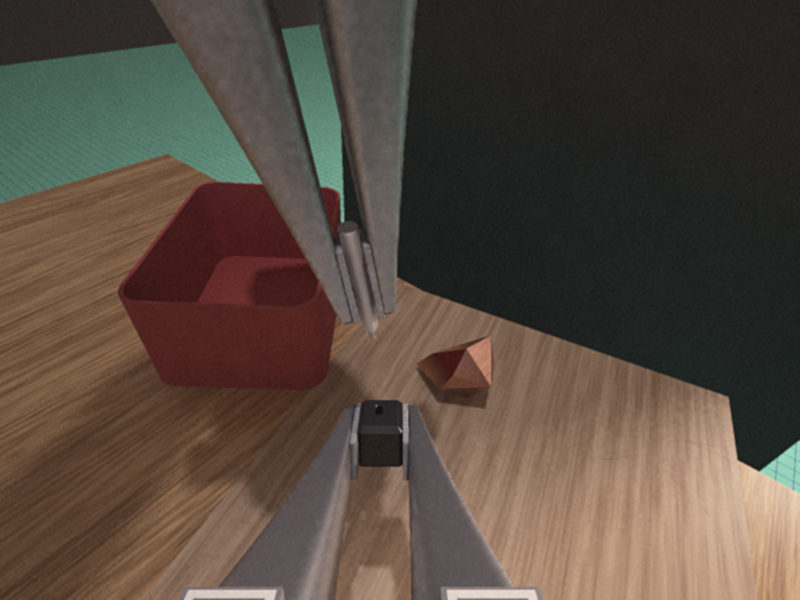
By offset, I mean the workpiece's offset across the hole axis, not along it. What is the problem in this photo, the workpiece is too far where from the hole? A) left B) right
A

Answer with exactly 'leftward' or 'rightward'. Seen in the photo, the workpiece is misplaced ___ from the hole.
leftward

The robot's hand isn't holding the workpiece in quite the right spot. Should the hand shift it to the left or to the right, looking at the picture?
It should shift it to the right.

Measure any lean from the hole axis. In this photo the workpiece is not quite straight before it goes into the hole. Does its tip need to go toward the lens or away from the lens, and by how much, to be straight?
Toward the lens, 4°

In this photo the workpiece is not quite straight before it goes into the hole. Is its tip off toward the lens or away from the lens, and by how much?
Away from the lens, 4°

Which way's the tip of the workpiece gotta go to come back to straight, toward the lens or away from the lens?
Toward

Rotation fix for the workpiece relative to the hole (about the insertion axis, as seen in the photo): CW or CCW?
CW

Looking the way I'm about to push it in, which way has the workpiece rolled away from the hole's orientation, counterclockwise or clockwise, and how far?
Counterclockwise, 11°.

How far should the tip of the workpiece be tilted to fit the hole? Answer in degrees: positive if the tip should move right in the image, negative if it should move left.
-10°

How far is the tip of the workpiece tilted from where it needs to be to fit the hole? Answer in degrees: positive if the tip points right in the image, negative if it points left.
+10°
